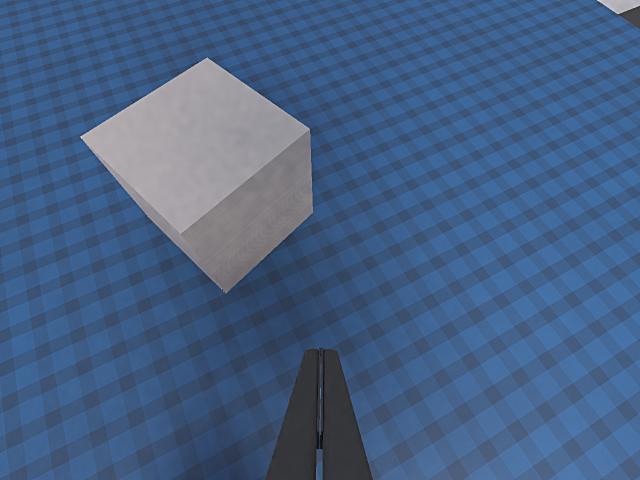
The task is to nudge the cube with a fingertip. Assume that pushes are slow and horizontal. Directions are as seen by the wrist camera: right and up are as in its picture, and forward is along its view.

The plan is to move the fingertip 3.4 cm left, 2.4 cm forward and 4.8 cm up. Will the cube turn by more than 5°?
No.

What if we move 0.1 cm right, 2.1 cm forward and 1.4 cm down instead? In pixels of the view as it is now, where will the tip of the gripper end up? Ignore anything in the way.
[322, 374]
